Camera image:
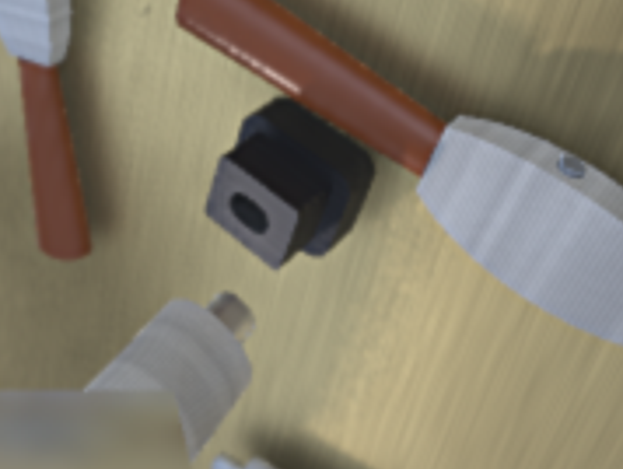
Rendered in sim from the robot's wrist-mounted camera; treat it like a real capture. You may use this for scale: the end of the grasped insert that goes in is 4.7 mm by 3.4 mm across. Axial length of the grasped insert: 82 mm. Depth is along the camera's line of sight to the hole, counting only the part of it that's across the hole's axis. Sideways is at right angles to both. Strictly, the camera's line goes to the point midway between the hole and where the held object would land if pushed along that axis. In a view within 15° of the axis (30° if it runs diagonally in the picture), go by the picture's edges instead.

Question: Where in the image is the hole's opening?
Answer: (248, 213)

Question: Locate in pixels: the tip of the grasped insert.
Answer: (235, 311)

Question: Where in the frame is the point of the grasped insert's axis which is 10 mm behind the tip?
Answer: (185, 369)

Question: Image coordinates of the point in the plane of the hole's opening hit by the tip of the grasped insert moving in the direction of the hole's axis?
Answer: (300, 254)

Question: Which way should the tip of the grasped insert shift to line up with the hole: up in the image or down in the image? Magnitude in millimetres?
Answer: 6.4 mm up

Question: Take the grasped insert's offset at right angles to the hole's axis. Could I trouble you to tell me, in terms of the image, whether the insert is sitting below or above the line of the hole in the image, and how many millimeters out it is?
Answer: Below, 6.4 mm

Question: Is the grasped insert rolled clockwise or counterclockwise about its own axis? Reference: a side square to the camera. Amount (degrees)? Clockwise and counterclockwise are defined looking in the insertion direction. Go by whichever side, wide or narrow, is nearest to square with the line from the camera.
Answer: Can't tell exactly from this view: probably between 20 deg clockwise and 10 deg counterclockwise. I'd look again from closer, or from another side.

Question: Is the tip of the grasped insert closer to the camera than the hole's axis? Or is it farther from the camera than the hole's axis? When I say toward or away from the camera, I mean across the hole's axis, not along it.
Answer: closer

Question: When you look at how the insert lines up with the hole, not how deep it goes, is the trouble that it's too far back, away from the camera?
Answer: No

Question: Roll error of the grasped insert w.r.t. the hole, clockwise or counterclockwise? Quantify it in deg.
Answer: Hard to tell from this view: somewhere between 34 deg clockwise and 5 deg clockwise. A closer look or another angle would help.

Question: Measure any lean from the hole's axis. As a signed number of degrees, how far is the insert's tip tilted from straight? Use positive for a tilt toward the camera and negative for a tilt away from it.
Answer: -12°
